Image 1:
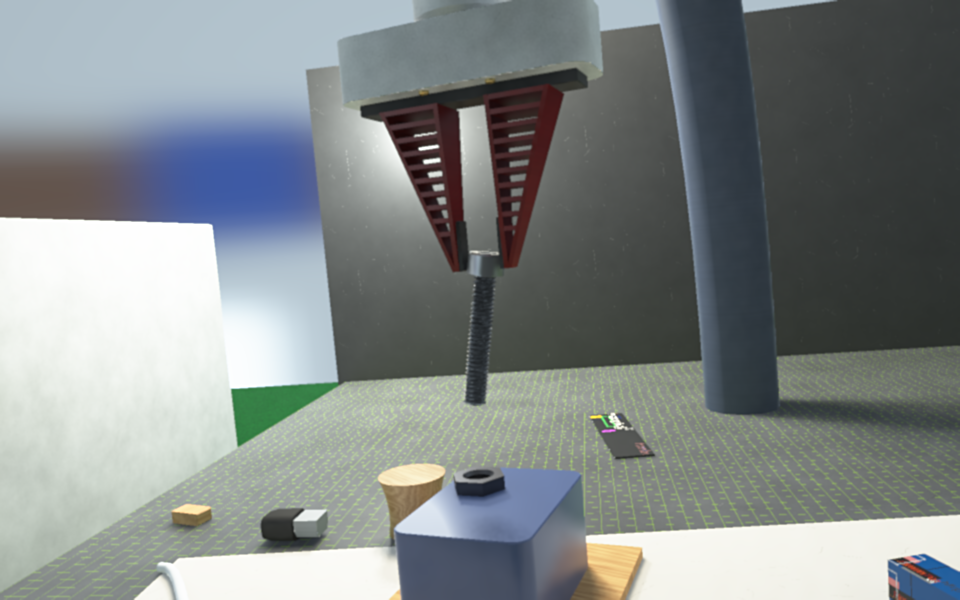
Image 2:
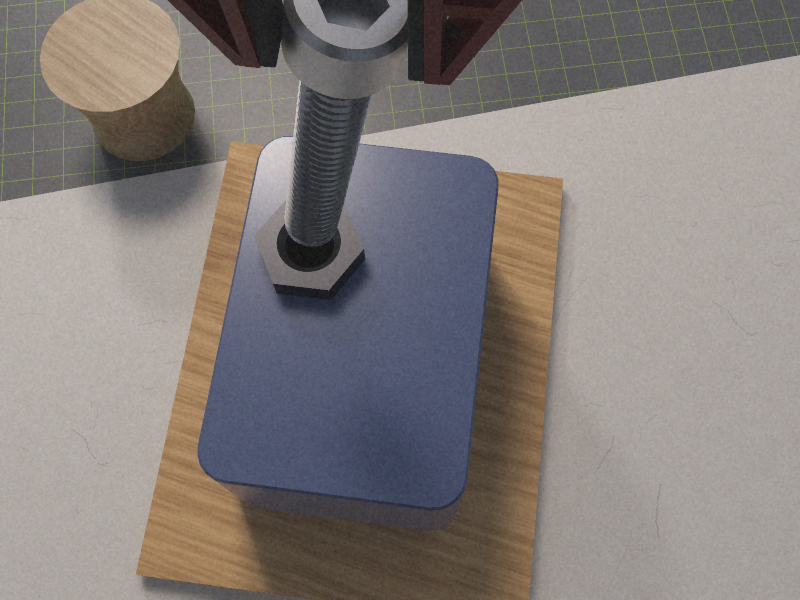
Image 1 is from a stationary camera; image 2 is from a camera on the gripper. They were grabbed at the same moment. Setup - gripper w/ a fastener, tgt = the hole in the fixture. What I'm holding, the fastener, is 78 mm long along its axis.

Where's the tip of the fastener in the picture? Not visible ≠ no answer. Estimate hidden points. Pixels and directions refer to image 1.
(474, 403)

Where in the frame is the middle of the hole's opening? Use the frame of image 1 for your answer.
(478, 474)

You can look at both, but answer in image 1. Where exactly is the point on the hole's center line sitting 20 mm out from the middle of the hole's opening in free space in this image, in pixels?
(475, 438)

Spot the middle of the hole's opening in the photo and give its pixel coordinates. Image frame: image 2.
(308, 242)

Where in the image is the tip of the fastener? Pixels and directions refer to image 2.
(311, 222)

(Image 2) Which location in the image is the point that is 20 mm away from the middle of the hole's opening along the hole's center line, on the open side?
(300, 209)

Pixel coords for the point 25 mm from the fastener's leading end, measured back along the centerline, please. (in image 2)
(320, 171)

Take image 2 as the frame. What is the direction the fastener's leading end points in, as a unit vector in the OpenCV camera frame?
[-0.17, 0.31, 0.94]

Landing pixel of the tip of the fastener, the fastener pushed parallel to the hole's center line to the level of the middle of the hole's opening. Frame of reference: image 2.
(328, 290)

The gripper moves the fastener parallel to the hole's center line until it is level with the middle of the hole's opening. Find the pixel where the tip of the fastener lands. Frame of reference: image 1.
(481, 483)

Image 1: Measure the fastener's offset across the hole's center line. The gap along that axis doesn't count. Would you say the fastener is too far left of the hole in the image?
No

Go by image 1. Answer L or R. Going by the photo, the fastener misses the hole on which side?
R

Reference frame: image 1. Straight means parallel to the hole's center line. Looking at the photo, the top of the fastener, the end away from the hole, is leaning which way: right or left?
right

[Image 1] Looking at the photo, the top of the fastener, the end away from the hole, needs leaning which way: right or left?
left

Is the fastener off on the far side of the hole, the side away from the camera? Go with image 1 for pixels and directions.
No

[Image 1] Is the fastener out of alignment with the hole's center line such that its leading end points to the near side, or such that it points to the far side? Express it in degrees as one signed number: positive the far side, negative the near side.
4

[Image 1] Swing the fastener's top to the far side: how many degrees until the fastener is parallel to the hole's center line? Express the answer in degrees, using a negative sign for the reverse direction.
4
